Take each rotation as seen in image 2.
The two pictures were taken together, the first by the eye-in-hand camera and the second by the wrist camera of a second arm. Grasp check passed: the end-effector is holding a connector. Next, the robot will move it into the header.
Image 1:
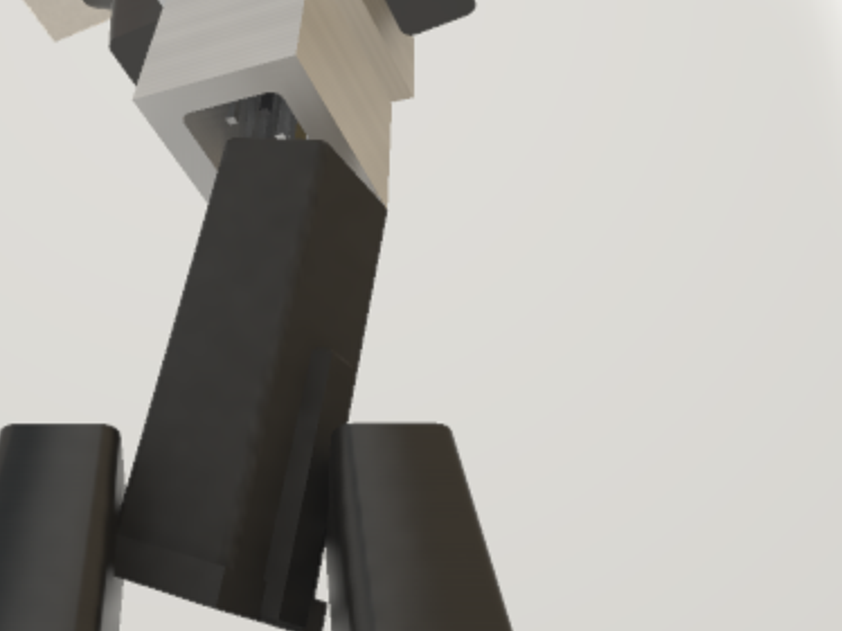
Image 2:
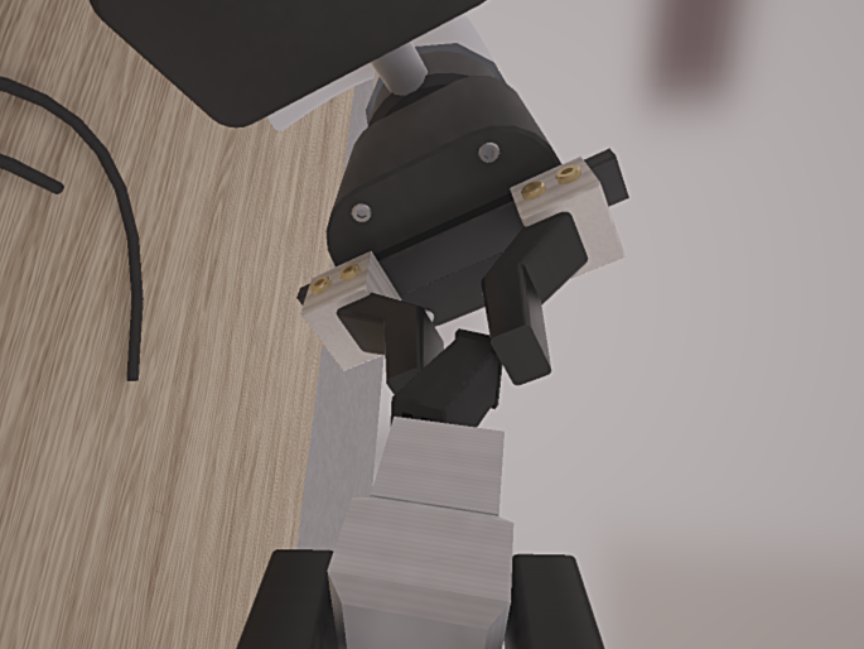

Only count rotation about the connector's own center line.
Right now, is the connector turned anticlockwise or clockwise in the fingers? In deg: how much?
30° clockwise
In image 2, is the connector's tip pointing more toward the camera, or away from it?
toward
